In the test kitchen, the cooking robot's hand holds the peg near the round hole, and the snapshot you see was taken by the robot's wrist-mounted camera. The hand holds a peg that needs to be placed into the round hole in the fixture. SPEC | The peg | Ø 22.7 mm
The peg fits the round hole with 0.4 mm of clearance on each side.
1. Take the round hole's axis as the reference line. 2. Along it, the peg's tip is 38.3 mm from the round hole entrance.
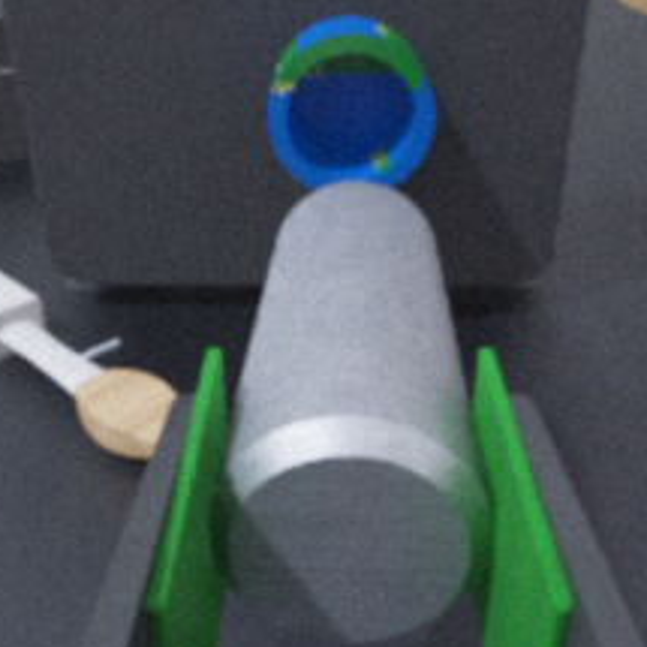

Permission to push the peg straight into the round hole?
Not yet. Swing the peg's tail end 3° further from the camera, pivoting on its tip. Shift the peg 1 mm to the right and 9 mm nearer to the camera. Then guide it straight in.
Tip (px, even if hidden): (355, 253)
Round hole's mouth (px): (351, 119)
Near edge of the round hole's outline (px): (346, 52)
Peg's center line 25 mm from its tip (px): (353, 334)
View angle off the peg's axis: 22°
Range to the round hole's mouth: 15.2 cm
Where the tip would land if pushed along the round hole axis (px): (350, 165)
